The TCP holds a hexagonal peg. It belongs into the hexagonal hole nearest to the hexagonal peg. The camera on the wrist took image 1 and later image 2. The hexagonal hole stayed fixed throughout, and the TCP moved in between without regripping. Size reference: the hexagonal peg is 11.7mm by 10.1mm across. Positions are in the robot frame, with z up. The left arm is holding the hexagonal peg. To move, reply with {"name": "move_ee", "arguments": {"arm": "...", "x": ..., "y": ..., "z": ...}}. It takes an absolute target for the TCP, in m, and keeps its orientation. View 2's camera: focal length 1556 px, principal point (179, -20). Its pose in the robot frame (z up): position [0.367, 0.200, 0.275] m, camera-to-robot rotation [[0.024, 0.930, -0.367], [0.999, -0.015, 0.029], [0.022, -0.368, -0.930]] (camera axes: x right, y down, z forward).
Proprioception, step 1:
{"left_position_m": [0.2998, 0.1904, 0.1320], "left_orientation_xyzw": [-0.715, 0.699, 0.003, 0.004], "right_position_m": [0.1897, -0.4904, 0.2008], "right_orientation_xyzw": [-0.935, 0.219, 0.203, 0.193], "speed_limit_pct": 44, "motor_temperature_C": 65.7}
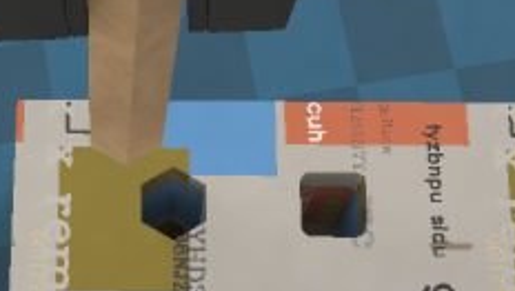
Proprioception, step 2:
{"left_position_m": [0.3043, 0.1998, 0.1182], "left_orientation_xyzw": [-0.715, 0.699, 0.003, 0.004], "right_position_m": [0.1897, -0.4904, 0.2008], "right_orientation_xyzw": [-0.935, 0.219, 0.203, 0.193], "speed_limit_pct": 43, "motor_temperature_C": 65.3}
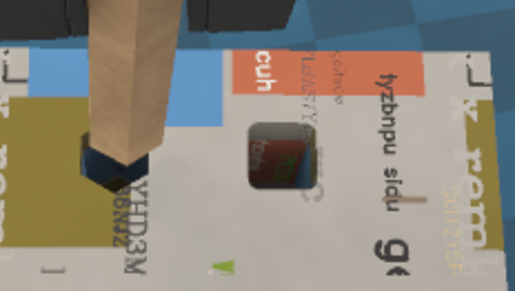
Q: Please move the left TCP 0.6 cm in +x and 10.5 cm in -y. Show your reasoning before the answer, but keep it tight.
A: Now at [0.3043, 0.1998, 0.1182]
Move by [0.0060, -0.1050, 0.0000]
x: 0.3043 + 0.0060 = 0.3103
y: 0.1998 - 0.1050 = 0.0948
z: 0.1182 + 0.0000 = 0.1182
So: {"name": "move_ee", "arguments": {"arm": "left", "x": 0.3103, "y": 0.0948, "z": 0.1182}}

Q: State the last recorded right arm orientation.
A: [-0.935, 0.219, 0.203, 0.193]
